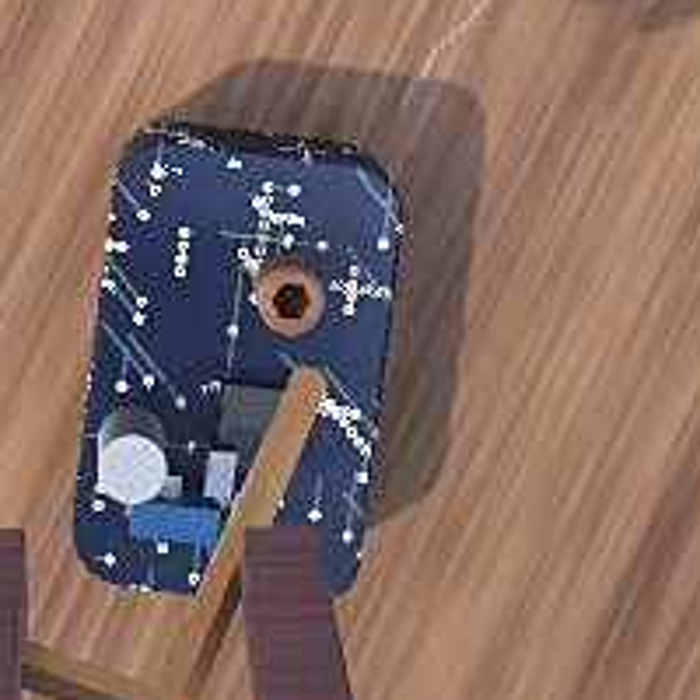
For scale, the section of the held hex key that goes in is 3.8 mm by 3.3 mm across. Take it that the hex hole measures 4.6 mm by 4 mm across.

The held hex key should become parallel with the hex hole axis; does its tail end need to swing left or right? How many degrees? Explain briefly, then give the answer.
Tip at (310, 378)
30 mm back along its center line: (199, 640)
If it were straight, that would be at (358, 532)
The difference has a component of 189.2 px left
At about 12.43 px/mm, that's 189.2 / 12.43 = 15.2 mm
Its tail end leans asin(15.2 / 30) = 30° that way, so its tip points right
=> Right, 30°
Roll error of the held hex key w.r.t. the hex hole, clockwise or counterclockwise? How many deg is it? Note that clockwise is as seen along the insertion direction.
Counterclockwise, 8°
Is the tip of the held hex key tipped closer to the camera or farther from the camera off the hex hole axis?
Closer
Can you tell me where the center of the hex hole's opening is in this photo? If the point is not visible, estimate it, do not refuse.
(291, 301)
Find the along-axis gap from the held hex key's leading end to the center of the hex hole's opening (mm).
21.5 mm
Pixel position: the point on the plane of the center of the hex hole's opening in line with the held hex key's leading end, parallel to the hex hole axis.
(286, 302)
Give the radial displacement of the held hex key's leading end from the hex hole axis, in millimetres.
0.6 mm
